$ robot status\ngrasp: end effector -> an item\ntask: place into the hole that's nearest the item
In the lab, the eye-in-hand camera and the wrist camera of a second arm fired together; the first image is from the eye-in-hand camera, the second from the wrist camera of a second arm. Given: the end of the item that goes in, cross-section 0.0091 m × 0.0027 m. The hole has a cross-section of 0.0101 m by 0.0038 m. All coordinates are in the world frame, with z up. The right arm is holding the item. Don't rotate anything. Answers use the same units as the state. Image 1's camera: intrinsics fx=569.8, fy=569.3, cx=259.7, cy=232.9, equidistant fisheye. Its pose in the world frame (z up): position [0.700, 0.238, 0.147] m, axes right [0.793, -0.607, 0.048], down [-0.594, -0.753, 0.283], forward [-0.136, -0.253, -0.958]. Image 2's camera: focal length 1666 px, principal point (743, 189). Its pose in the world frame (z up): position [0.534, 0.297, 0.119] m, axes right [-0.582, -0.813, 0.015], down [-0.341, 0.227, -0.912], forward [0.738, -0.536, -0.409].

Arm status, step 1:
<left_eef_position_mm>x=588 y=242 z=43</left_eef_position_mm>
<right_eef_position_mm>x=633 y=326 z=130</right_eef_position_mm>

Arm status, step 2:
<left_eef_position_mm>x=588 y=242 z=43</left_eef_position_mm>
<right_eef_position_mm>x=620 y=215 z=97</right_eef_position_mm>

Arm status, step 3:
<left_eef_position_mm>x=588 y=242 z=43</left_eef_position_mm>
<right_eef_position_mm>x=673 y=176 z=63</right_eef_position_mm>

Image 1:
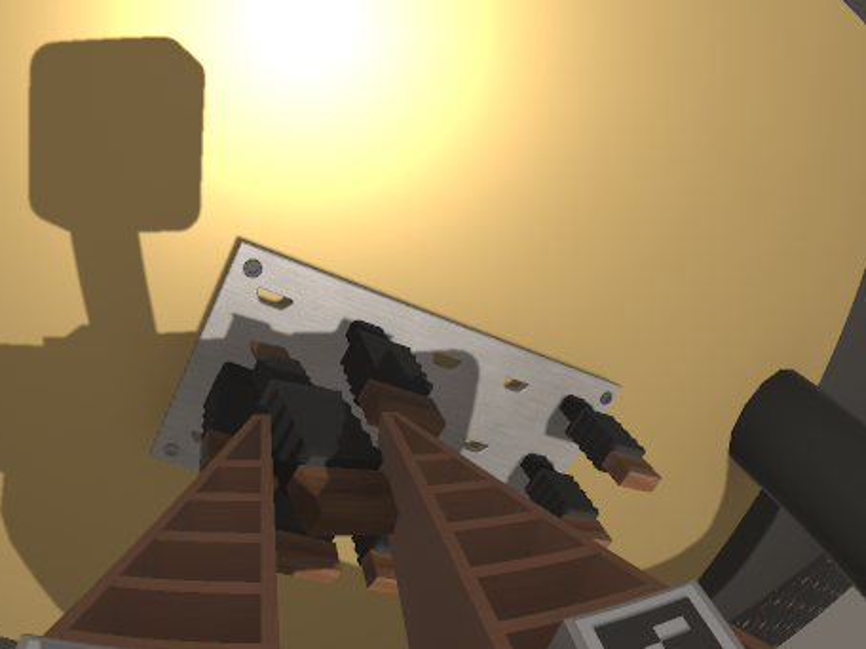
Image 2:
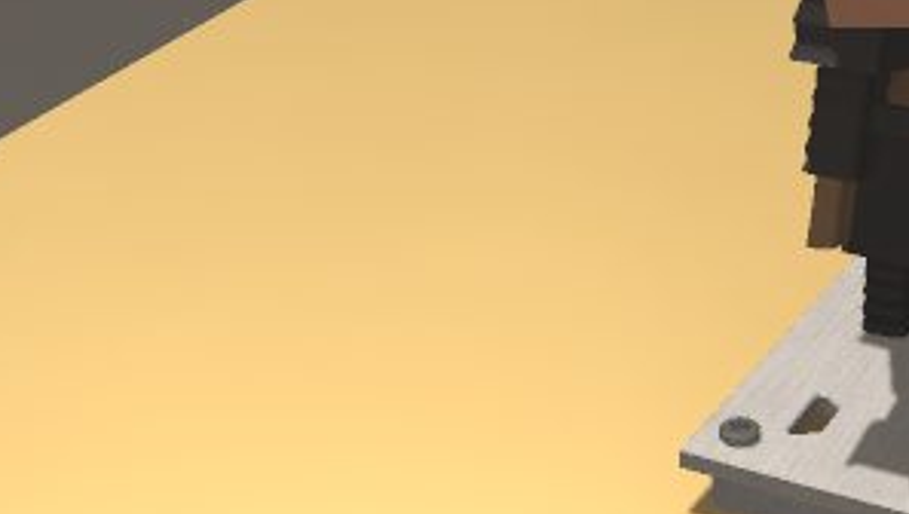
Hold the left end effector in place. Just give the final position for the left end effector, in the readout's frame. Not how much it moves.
x=588 y=242 z=43

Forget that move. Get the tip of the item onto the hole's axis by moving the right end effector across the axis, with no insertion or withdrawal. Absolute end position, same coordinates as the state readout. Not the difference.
x=676 y=174 z=63
